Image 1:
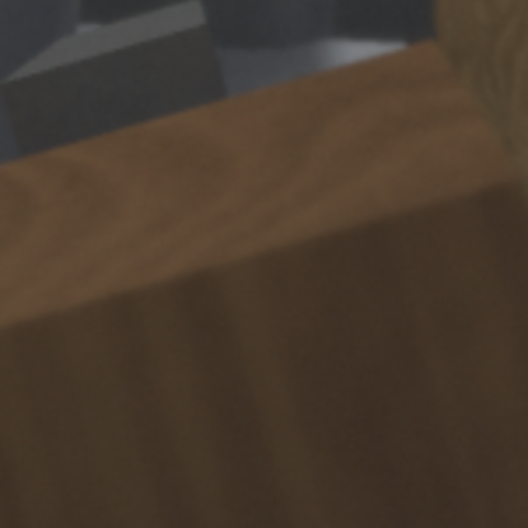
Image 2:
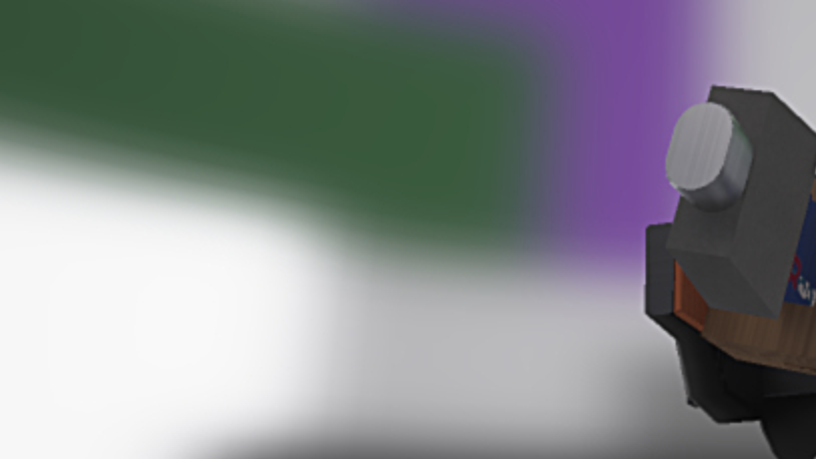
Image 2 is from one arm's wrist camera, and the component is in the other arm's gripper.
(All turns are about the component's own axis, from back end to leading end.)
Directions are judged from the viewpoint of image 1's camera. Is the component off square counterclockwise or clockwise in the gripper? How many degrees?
Counterclockwise, 16°
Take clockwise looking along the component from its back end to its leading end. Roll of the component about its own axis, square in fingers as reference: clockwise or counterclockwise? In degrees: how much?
Counterclockwise, 16°
